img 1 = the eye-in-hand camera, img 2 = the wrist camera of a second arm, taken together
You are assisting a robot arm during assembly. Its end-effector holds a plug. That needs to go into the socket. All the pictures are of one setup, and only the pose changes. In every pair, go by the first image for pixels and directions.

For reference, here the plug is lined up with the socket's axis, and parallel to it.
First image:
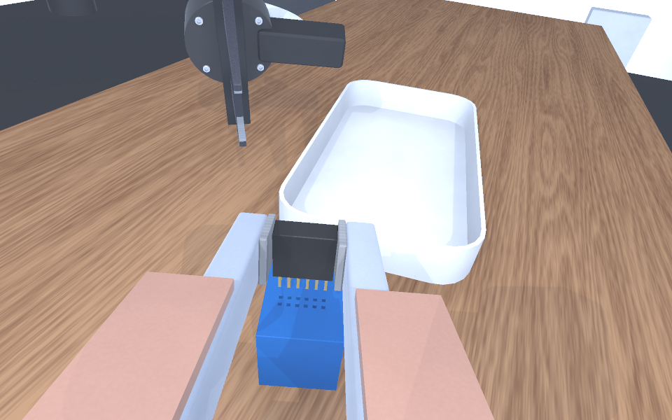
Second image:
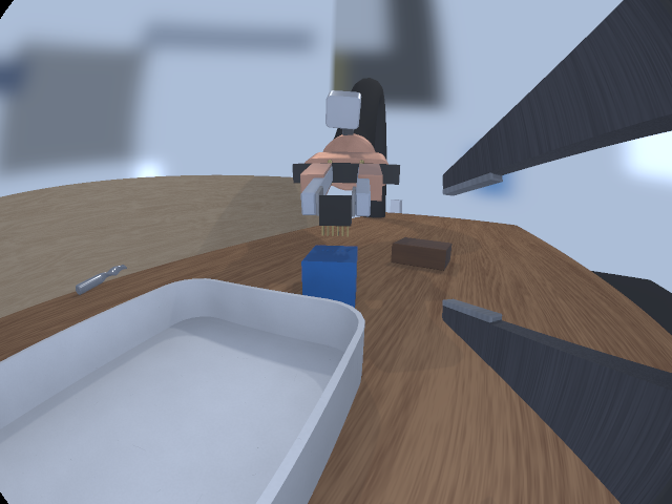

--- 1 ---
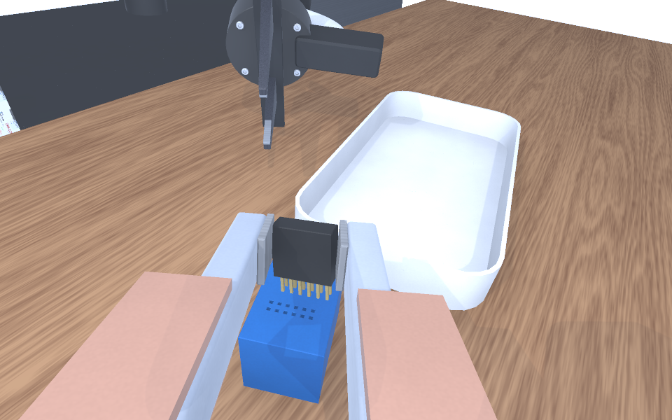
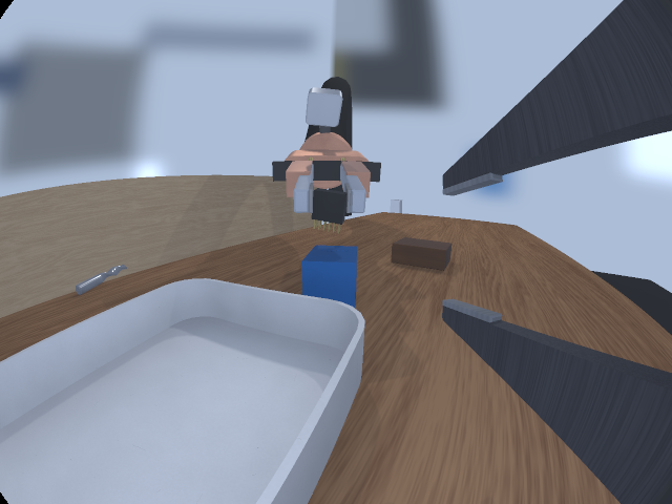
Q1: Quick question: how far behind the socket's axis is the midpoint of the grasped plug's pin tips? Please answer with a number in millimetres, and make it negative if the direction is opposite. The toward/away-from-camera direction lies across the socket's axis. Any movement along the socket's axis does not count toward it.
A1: -2.9

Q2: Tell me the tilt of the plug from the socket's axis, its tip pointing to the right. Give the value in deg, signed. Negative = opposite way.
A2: 4

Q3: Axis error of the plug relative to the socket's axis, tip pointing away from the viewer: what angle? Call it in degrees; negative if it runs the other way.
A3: -14

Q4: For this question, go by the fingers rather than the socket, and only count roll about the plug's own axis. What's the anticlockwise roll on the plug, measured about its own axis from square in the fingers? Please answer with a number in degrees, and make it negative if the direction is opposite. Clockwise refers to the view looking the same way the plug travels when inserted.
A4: -17
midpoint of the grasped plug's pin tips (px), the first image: [306, 292]
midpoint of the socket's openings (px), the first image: [290, 309]
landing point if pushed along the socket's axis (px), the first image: [304, 316]

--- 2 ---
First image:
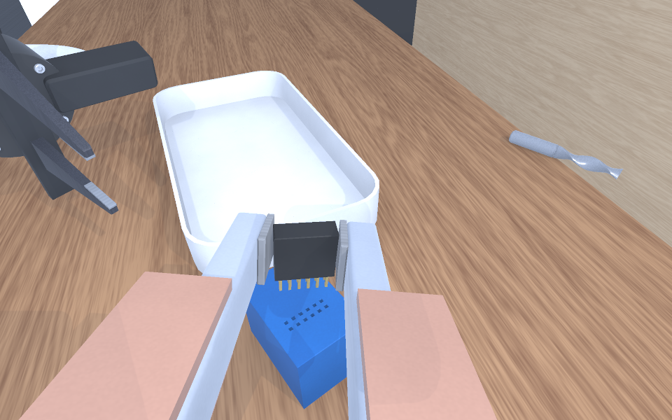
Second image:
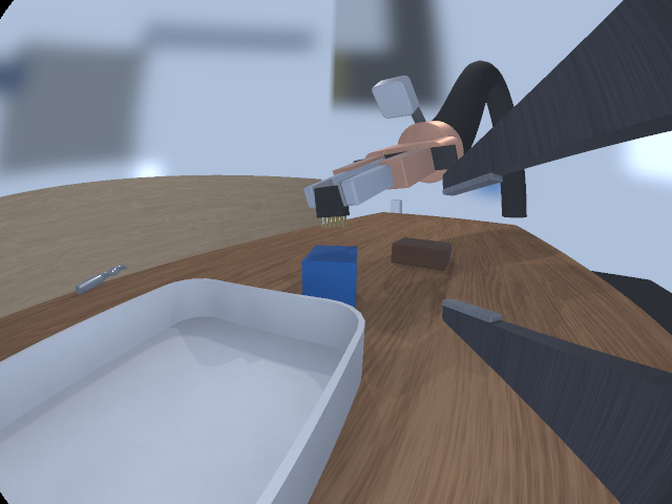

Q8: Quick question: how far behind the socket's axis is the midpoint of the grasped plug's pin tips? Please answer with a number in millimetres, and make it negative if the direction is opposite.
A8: 2.0

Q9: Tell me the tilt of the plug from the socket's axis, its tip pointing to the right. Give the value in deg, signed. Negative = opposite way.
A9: -6

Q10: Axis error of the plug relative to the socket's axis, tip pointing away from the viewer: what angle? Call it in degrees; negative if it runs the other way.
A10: -2

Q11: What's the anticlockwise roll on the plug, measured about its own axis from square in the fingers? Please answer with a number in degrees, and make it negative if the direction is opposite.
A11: 12
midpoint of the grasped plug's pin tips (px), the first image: [302, 284]
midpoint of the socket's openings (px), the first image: [306, 314]
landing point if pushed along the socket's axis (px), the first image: [305, 310]
